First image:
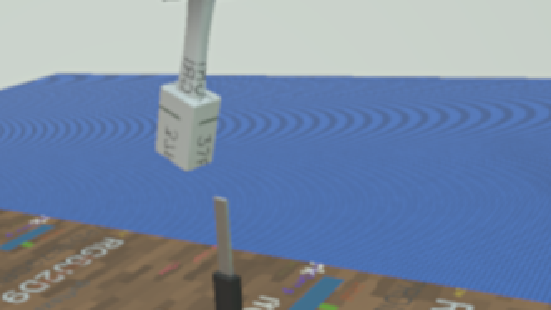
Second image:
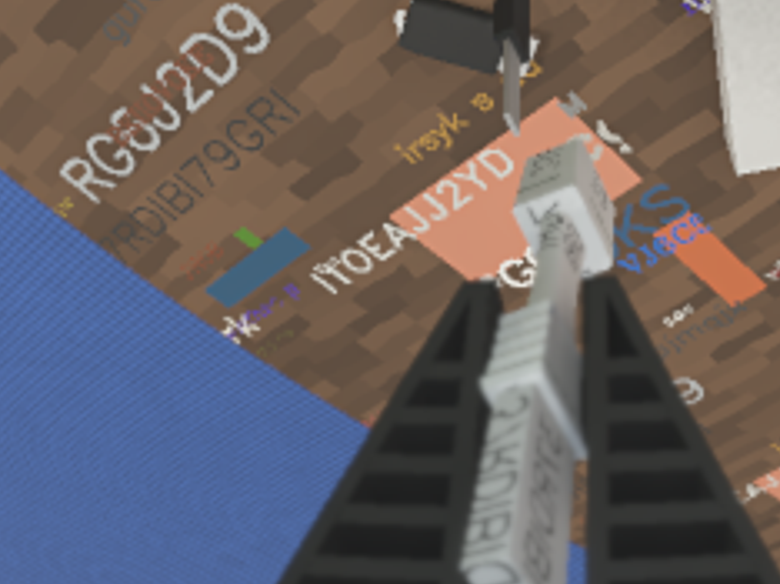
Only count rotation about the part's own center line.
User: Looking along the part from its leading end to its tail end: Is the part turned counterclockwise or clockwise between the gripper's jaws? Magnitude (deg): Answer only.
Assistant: clockwise, 20°
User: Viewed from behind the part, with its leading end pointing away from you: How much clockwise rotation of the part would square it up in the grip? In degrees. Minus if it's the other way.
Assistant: 20
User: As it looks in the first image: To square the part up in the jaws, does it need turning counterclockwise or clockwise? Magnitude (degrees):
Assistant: clockwise, 20°
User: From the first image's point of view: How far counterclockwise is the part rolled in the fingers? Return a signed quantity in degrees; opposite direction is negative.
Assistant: 20
